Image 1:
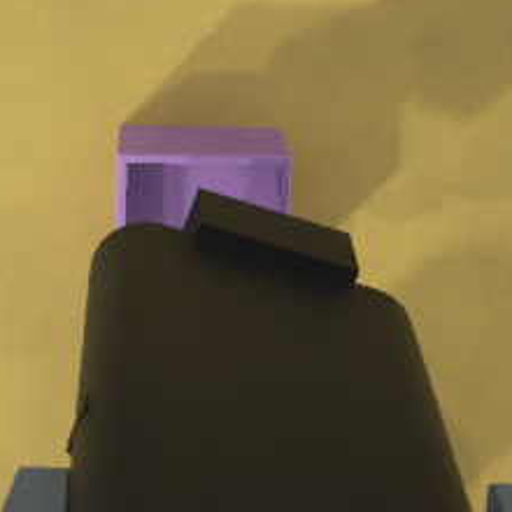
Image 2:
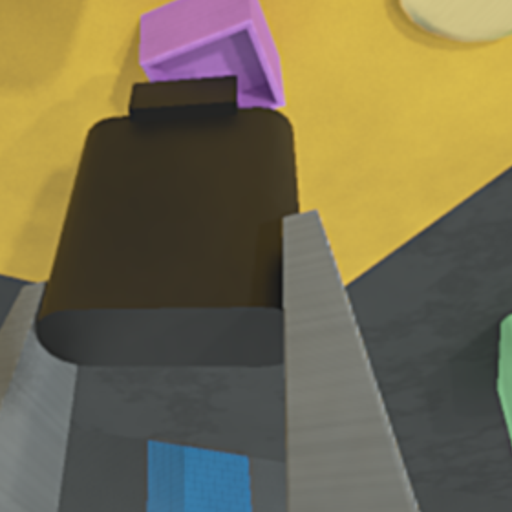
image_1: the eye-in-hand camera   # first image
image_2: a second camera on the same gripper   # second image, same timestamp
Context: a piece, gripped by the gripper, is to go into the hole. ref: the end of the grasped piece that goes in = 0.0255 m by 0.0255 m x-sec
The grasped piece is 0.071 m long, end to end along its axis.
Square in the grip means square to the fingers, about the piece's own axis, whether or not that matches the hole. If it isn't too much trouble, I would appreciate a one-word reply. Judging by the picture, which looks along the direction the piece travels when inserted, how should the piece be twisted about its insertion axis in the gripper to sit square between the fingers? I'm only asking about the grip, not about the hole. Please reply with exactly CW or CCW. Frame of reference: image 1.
CCW
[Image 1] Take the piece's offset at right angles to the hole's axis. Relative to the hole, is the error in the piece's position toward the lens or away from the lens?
Away from the lens
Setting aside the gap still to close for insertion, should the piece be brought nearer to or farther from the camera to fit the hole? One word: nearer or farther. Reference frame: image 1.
nearer
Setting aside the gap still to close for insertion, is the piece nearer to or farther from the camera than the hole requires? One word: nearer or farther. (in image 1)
farther
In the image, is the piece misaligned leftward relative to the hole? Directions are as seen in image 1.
No
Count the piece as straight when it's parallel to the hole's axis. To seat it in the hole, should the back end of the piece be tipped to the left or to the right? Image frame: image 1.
right
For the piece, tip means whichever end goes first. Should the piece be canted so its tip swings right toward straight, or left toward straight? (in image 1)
Left
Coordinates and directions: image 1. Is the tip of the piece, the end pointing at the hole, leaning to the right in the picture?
Yes
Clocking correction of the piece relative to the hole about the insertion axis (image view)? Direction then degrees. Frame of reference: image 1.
CCW 17 deg
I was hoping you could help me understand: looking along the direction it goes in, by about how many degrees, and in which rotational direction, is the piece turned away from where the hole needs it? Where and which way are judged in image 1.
17° clockwise
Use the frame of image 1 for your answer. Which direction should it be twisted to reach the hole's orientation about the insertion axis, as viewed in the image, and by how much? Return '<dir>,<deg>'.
counterclockwise,17
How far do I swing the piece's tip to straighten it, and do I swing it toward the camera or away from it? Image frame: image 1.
11°, away from the camera
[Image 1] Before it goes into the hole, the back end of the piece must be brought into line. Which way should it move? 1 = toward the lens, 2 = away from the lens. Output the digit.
1
